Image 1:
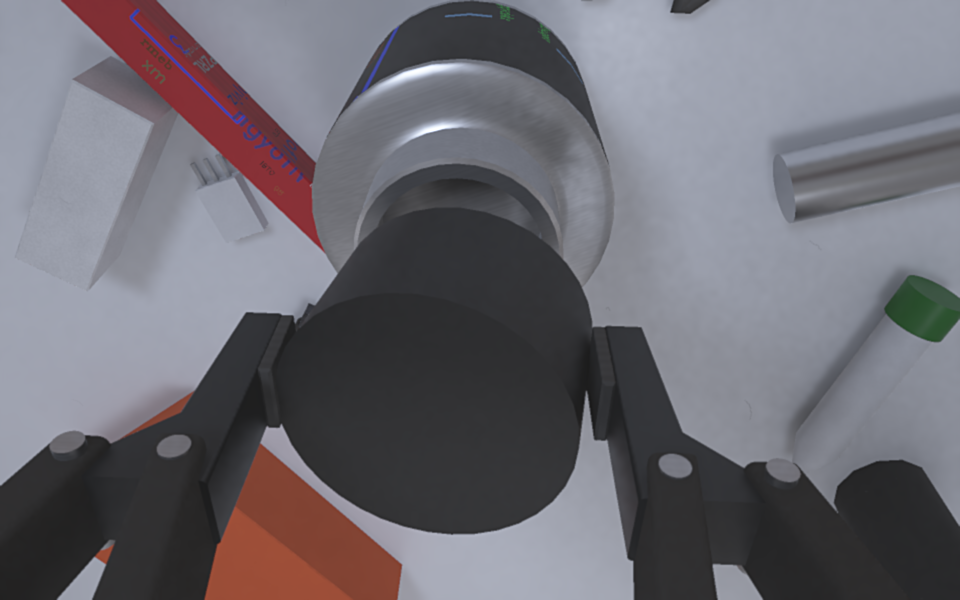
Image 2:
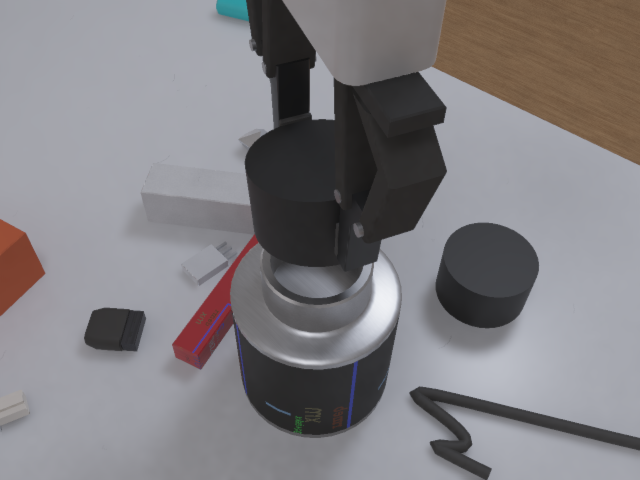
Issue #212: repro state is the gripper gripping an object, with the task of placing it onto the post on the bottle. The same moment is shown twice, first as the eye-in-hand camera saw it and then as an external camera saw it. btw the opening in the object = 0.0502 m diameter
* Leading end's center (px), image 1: (462, 325)
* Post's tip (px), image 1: (458, 258)
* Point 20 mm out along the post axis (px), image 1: (453, 304)
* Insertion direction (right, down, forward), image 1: [0.03, -0.54, 0.84]
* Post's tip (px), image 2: (317, 259)
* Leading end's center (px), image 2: (319, 221)
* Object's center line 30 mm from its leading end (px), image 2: (316, 160)
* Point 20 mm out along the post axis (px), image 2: (317, 229)
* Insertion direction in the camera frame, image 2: [-0.02, 0.63, 0.78]
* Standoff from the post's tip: 27 mm
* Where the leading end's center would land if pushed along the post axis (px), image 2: (318, 263)
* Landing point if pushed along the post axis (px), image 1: (467, 259)
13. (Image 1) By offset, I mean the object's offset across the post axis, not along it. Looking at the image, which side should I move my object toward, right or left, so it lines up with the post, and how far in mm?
Left, 2 mm
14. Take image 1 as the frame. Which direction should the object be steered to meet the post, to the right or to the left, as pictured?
It should be steered to the left.
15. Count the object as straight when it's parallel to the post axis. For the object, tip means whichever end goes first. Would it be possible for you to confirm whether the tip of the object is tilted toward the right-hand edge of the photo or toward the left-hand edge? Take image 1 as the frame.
It is tilted toward the right-hand edge.
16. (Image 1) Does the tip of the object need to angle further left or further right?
Further left
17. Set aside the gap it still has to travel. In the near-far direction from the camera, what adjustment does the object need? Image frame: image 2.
Move it farther from the camera.
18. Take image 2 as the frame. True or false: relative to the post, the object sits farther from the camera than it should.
False
